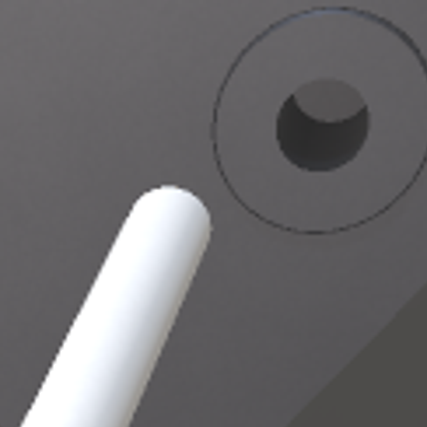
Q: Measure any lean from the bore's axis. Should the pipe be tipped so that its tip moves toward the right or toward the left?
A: Its tip should move toward the left.
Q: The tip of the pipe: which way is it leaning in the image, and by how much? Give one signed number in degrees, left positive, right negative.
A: -3.8°
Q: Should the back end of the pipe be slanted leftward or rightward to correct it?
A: It should be slanted rightward.
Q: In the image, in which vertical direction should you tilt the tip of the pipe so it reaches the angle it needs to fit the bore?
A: Down
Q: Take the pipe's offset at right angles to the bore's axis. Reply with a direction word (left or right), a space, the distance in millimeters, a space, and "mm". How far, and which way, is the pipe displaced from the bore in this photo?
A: left 11.2 mm
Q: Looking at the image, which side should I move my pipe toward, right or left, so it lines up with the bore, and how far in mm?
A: Right, 11.2 mm
